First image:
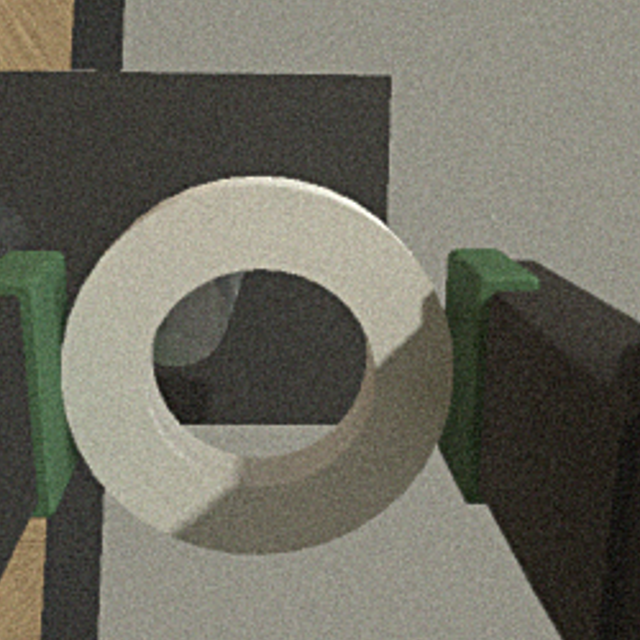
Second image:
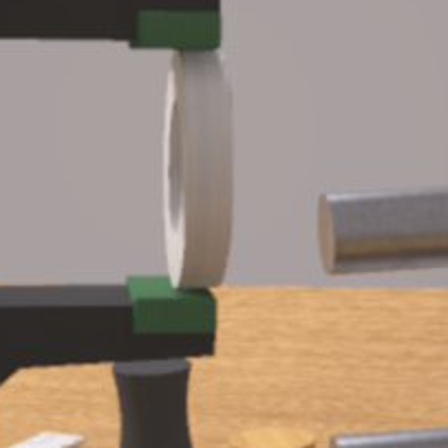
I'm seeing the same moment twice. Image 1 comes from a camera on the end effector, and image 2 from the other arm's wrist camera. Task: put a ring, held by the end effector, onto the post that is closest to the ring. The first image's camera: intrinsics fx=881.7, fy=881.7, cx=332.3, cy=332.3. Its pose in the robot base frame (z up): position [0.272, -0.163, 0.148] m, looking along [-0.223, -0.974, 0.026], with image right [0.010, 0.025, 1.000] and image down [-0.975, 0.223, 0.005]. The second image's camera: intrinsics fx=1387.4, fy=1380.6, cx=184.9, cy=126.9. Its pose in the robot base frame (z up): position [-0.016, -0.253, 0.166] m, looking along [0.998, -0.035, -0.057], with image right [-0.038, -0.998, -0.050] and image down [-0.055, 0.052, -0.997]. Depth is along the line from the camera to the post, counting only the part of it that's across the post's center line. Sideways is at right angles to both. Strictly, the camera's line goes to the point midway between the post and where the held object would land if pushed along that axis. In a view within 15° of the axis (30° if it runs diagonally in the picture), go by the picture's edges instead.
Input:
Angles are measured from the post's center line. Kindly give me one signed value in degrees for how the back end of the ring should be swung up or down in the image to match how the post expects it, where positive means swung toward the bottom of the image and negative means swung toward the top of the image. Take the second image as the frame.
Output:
+3.6°

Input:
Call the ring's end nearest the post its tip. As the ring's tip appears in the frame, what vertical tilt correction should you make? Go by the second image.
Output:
Tip tilted up

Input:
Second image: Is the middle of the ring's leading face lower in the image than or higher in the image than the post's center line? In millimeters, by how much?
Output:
13.7 mm higher

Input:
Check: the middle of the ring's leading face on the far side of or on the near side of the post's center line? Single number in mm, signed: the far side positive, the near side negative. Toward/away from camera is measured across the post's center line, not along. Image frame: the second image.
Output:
-1.7
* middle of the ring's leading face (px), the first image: (260, 359)
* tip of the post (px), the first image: (172, 314)
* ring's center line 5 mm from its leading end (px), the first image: (261, 372)
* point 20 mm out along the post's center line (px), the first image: (148, 358)
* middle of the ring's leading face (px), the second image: (218, 168)
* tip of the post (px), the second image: (325, 234)
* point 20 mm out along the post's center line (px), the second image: (221, 240)
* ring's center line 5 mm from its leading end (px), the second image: (191, 168)
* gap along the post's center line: 20.0 mm
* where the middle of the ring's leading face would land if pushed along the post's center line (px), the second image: (322, 162)
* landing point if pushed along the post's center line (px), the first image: (268, 316)
